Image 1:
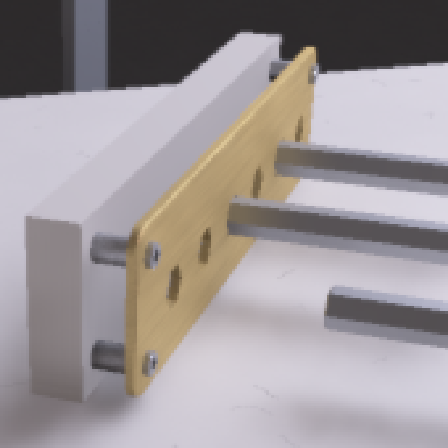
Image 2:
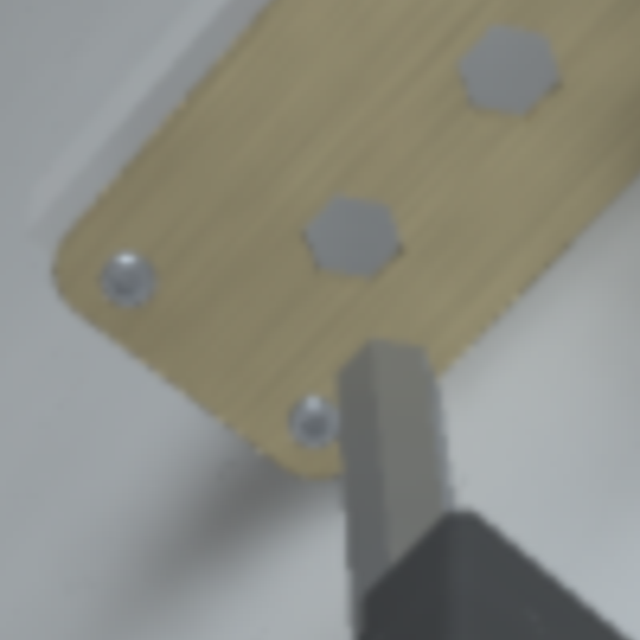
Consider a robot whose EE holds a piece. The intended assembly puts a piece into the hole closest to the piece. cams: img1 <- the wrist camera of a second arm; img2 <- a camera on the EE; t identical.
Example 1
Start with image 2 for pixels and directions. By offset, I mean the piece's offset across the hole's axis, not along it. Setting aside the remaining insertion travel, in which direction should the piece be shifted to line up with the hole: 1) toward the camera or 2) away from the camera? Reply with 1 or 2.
2
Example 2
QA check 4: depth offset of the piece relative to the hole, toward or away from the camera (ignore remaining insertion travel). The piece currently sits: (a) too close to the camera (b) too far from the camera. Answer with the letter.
a
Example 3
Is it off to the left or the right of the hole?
right
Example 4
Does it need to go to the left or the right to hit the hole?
left
